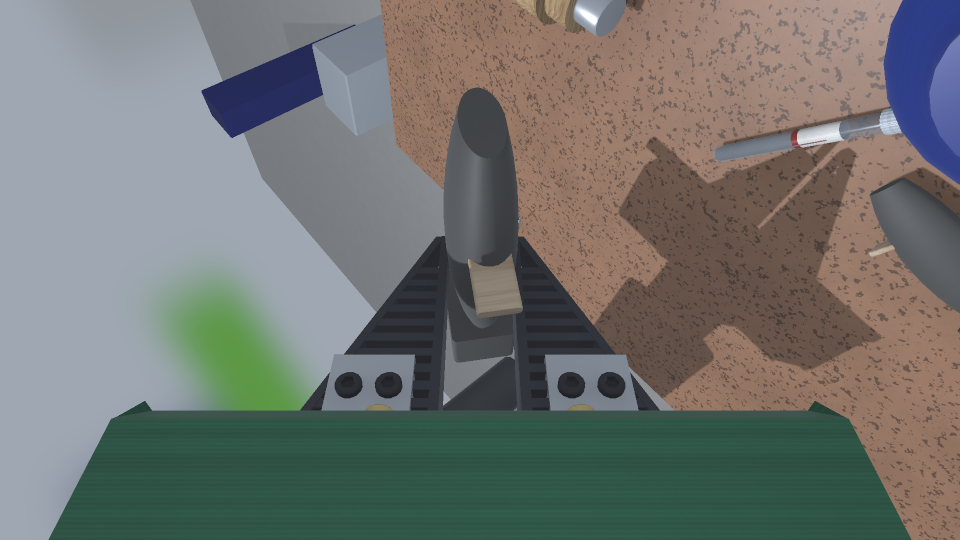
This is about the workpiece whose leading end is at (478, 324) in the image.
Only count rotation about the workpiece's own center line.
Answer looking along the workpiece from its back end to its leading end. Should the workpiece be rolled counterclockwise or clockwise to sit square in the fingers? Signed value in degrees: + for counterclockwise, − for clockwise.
-9
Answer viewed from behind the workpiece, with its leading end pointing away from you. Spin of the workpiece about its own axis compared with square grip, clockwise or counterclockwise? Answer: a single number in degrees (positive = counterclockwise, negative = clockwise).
9
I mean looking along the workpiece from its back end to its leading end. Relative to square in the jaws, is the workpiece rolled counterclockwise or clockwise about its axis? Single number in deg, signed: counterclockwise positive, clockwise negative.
9
